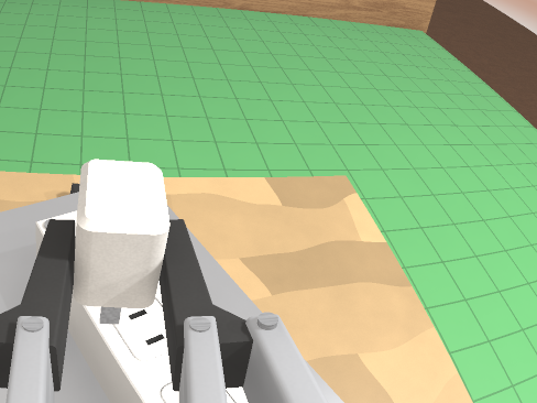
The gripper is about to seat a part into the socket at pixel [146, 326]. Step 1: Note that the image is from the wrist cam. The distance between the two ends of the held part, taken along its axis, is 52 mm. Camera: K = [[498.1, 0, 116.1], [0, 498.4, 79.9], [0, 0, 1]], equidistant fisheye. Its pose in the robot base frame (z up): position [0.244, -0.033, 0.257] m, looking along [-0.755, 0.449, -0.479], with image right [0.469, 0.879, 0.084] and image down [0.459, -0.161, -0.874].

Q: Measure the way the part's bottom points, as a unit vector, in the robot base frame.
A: [0.06, -0.03, -1.00]
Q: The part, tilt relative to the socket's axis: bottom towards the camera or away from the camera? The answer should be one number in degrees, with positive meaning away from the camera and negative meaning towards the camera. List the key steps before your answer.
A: If it were straight, the part would be seen about 35° from end-on
It's seen about 39° from end-on
Its top leans 39 - 35 = 4° away from the camera, so its bottom points towards the camera
So: -4
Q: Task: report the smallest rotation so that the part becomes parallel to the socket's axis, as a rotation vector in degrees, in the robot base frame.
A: [2, 3, 0]
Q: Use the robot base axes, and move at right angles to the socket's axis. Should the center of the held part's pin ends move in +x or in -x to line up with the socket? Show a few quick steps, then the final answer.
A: Move right ≈ 14.0 mm, along [0.61, 0.79, 0.00]
Move away from the camera ≈ 6.3 mm, along [-0.79, 0.61, 0.00]
x: 14.0 × 0.61 + 6.3 × -0.79 = 3.6 mm
So: +x
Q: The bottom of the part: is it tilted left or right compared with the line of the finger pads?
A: left
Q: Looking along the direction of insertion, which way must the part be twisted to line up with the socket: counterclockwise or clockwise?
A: counterclockwise
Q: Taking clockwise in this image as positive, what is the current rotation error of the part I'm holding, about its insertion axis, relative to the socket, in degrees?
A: +28°
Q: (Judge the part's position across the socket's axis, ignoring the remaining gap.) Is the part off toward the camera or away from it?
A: toward
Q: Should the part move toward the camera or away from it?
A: away
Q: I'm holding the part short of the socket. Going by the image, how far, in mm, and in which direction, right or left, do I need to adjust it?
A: 14.0 mm, right
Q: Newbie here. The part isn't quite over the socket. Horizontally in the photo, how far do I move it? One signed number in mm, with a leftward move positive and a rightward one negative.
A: -14.0 mm
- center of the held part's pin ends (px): (109, 308)
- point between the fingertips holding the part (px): (116, 241)
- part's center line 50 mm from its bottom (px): (122, 194)
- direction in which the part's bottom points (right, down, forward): [-0.08, 0.90, 0.42]
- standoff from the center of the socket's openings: 16.9 mm
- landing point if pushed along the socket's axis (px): (105, 334)
